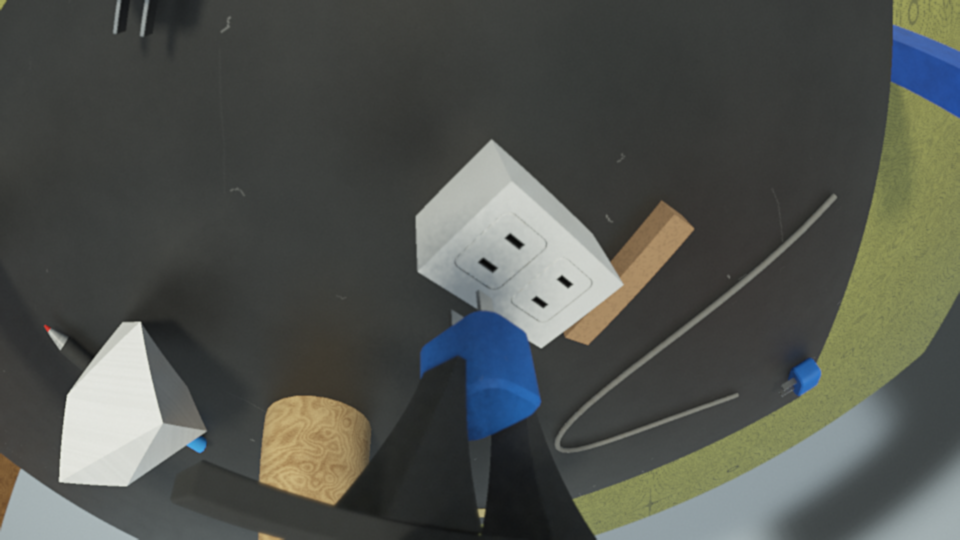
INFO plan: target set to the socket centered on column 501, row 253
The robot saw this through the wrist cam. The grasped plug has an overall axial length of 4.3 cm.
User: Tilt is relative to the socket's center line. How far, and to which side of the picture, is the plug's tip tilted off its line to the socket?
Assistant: 4° to the right
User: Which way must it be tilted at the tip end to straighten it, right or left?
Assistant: left
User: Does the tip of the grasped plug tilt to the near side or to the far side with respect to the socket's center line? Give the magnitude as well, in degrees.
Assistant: near side, 3°
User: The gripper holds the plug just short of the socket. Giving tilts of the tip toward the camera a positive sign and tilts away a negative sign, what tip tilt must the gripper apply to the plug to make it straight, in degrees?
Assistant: -3°
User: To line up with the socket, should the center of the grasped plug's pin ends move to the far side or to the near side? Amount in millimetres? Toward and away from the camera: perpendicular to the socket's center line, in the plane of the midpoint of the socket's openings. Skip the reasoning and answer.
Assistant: near side, 10 mm
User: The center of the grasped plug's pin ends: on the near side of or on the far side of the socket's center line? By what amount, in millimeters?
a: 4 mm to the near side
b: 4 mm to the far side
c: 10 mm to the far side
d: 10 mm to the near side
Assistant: c
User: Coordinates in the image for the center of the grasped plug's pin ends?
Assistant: (469, 304)
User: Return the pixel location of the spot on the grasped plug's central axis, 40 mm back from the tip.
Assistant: (479, 409)
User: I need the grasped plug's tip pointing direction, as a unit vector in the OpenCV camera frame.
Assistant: [-0.08, -0.66, 0.75]
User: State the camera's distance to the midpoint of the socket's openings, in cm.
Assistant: 14.2 cm
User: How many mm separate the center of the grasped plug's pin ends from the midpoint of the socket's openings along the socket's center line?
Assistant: 11 mm
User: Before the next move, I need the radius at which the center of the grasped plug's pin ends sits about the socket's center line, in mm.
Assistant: 17 mm
